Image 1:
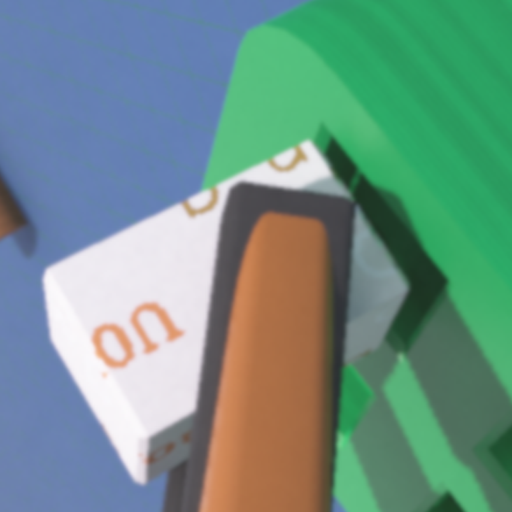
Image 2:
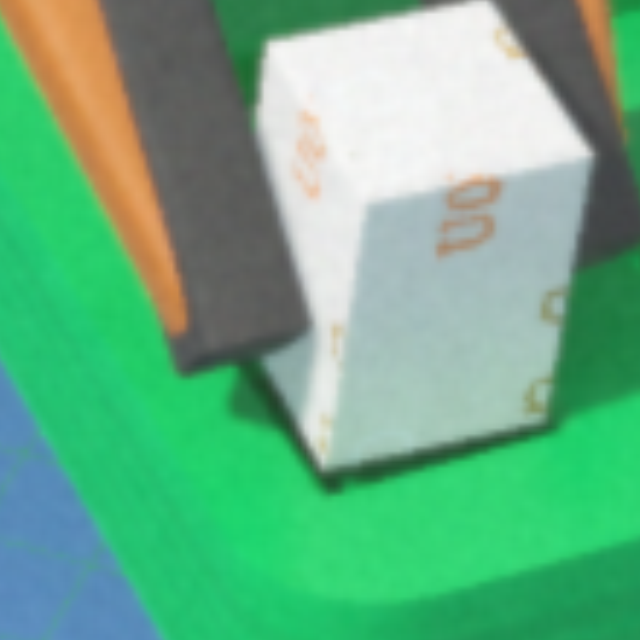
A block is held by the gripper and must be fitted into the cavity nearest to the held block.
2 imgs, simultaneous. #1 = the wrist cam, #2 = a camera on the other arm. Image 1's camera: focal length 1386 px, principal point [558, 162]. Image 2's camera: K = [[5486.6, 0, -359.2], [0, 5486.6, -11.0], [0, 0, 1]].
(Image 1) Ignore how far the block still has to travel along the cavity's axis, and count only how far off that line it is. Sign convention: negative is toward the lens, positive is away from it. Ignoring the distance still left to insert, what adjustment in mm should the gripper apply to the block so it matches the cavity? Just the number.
1
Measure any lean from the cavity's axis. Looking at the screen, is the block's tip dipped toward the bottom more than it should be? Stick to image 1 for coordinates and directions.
Yes
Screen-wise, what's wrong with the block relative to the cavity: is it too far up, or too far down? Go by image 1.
It's too far up on the screen.
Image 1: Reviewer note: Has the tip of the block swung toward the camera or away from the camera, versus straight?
The tip has swung 5° toward the camera.
